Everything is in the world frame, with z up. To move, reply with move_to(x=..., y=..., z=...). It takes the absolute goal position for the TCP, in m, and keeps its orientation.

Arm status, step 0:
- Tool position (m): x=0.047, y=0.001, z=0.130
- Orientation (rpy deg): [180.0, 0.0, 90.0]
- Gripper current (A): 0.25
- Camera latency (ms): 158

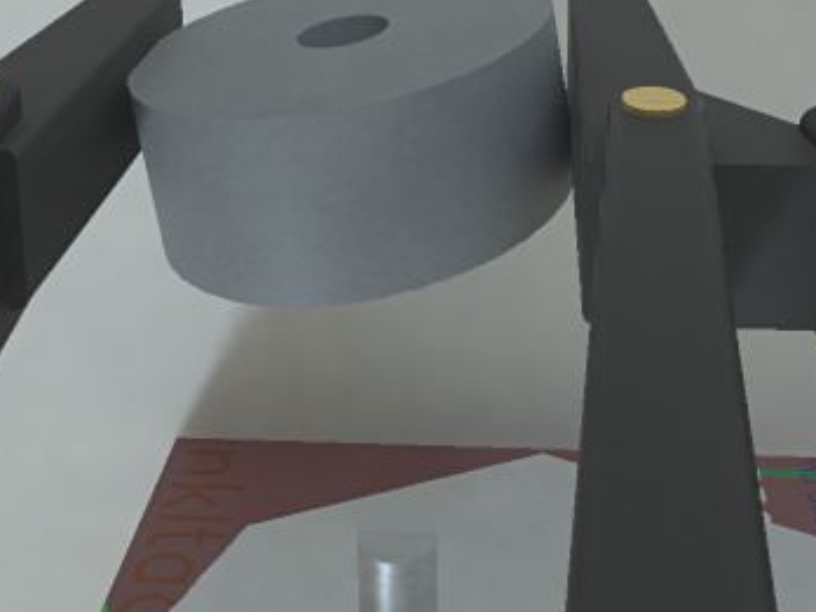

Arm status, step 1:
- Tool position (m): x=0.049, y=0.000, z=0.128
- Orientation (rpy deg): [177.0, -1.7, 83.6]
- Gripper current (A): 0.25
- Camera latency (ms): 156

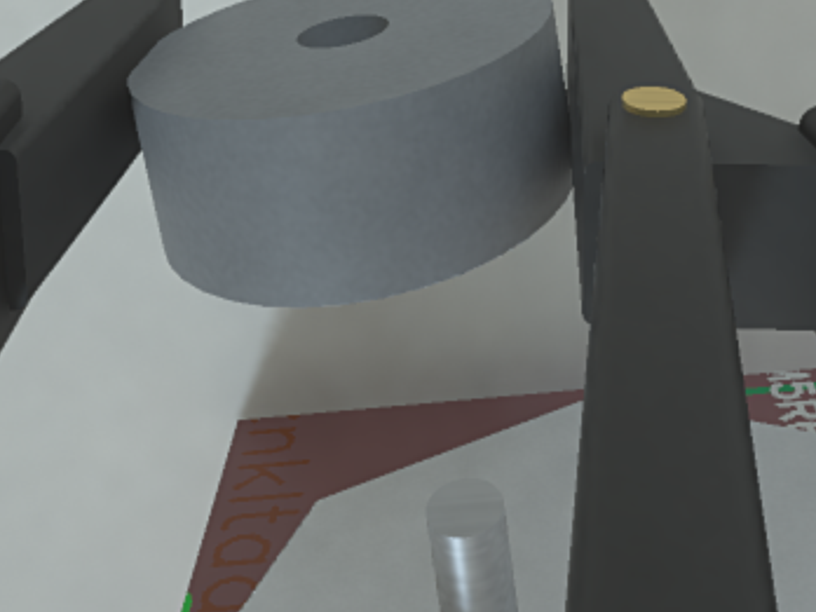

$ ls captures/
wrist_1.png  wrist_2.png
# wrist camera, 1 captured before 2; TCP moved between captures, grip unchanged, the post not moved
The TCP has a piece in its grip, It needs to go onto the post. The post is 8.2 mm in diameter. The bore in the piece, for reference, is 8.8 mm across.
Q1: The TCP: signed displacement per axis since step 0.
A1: x=0.002, y=-0.001, z=-0.002
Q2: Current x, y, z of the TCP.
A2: x=0.049, y=0.000, z=0.128
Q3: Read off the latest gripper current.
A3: 0.25 A
